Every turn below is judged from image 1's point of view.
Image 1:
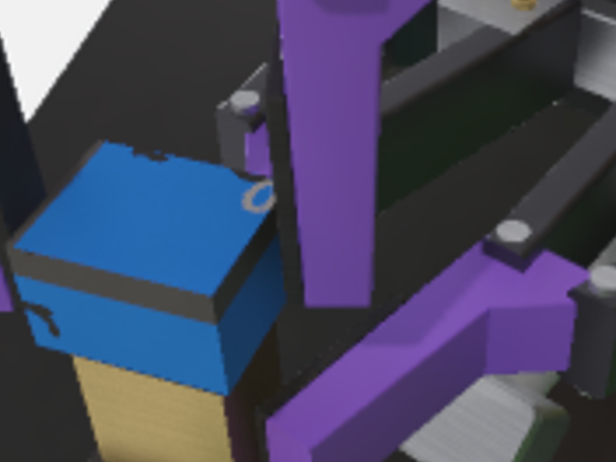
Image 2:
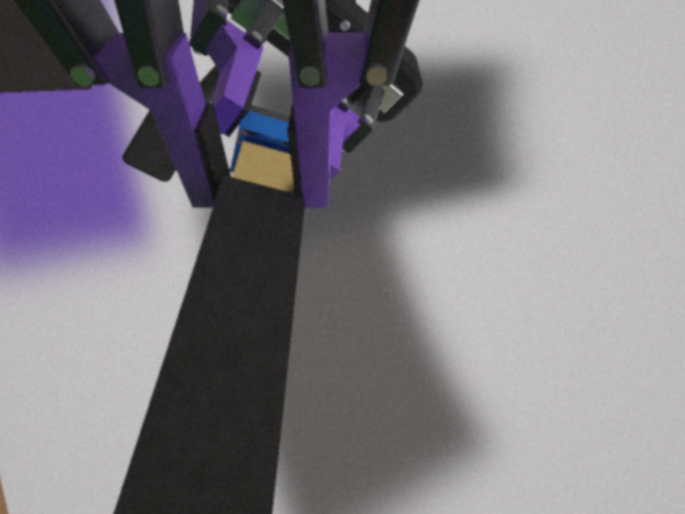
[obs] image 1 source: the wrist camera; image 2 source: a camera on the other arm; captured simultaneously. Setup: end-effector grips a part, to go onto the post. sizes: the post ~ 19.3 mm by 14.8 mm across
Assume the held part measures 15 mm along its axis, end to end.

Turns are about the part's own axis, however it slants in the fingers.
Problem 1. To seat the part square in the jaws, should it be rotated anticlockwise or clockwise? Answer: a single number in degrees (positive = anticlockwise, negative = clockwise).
19.9

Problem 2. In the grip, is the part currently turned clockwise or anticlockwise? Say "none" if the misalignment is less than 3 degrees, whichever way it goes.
clockwise

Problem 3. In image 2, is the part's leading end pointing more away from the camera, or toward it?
toward
